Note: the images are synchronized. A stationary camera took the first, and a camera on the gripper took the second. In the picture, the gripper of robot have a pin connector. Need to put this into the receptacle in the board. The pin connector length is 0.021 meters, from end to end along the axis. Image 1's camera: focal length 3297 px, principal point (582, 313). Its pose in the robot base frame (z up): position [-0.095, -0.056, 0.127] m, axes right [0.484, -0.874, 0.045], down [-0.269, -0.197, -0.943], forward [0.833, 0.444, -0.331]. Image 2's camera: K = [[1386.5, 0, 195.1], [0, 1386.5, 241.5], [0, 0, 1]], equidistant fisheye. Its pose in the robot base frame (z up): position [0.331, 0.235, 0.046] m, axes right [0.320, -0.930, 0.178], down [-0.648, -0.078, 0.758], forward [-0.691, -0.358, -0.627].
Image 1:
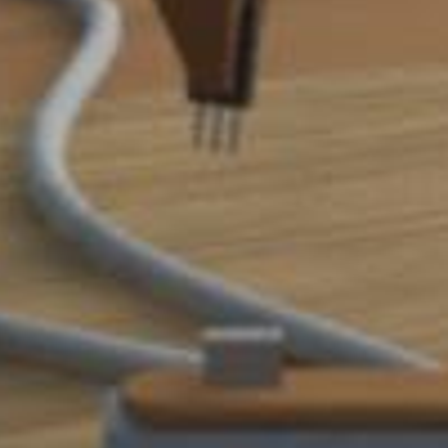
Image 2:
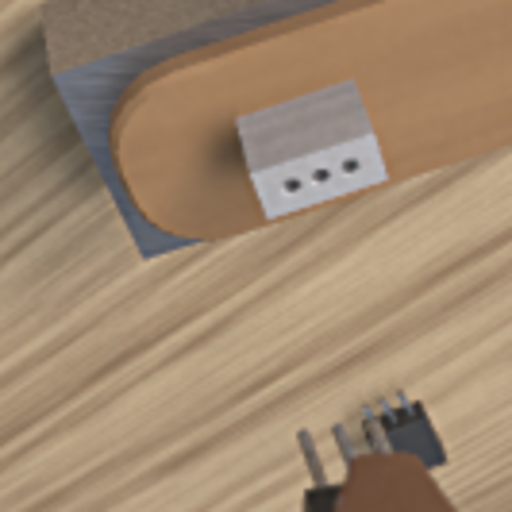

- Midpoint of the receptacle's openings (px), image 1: (243, 333)
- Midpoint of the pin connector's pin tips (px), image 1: (214, 151)
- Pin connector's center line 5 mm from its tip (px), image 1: (218, 114)
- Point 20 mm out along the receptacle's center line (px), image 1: (244, 189)
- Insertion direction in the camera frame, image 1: [-0.03, 0.97, 0.22]
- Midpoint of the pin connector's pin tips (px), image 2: (338, 428)
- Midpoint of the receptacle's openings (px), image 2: (320, 177)
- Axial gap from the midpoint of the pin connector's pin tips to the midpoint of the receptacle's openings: 25.2 mm
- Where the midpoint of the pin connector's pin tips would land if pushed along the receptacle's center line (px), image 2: (272, 190)
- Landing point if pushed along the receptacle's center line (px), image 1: (213, 332)
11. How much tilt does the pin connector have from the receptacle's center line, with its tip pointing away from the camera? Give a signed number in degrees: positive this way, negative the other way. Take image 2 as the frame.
5
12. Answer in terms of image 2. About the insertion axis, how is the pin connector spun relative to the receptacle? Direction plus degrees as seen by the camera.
CW 18°
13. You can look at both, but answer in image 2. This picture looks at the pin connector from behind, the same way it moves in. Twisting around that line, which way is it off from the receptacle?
Clockwise.
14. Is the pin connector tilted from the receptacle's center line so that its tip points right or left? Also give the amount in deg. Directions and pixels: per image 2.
Left, 5 degrees
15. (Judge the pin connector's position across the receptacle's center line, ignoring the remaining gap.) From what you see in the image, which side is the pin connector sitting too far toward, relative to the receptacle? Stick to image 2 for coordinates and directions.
The left
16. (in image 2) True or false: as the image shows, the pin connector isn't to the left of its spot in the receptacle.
False
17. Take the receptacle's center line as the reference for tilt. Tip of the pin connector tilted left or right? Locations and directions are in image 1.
Left
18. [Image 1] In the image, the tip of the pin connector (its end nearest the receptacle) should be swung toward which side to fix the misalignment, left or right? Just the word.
right
